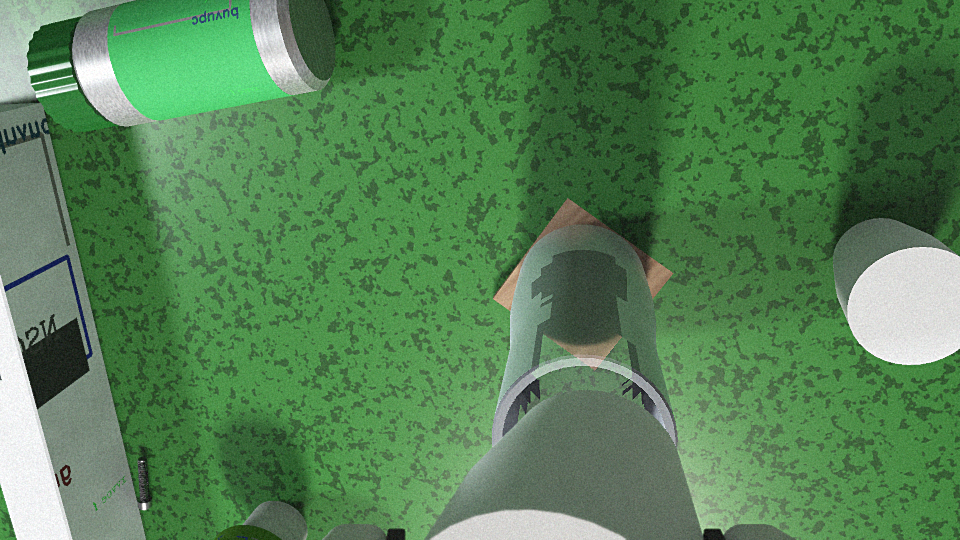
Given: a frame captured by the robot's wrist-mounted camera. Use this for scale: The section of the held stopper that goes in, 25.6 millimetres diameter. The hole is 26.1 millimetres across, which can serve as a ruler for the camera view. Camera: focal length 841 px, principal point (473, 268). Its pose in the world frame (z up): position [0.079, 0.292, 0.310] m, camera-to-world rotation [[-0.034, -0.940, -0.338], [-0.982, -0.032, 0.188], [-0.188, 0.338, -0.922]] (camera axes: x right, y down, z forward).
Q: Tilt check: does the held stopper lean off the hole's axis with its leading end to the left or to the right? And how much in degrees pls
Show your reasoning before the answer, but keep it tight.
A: Leading end at (592, 471)
10 mm back along its center line: (580, 516)
If it were straight, that would be at (593, 516)
The difference has a component of 12.9 px to the left
At about 9.49 px/mm, that's 12.9 / 9.49 = 1.4 mm
Its back end leans asin(1.4 / 10) = 8° that way, so its leading end points to the right
=> 8° right
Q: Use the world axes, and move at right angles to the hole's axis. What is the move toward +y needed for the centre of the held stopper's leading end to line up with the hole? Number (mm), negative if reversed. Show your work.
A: Move to the right ≈ -1.1 mm, along [0.03, -1.00, -0.07]
Move further from the camera ≈ 12.6 mm, along [-0.99, -0.04, 0.10]
y: -1.1 × -1.0 + 12.6 × -0.04 = 0.6 mm
=> 0.6
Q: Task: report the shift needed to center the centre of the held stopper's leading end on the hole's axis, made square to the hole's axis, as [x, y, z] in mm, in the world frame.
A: [-12.6, 0.6, 1.3]
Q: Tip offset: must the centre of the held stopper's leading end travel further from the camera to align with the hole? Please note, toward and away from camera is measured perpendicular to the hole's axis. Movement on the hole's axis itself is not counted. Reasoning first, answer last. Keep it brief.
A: Leading end at (592, 471), hole at (583, 442)
Gap along the axis ≈ 33.6 mm
Pushed straight in, it lands at (589, 368)
Its miss has a component of 74.2 px nearer to the camera
Scale that way ≈ 5.89 px/mm
Offset = 74.2 / 5.89 = 12.6 mm
=> Yes
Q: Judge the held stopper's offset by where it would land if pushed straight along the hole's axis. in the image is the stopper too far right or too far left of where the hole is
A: too far right
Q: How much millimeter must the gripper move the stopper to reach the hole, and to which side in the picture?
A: 1.1 mm to the left
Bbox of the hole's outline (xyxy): [502, 365, 666, 515]
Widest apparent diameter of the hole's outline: 165 px
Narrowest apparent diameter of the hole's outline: 148 px
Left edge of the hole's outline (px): (502, 442)
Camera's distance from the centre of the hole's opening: 13.8 cm
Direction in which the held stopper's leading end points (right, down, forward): [0.25, -0.25, 0.93]
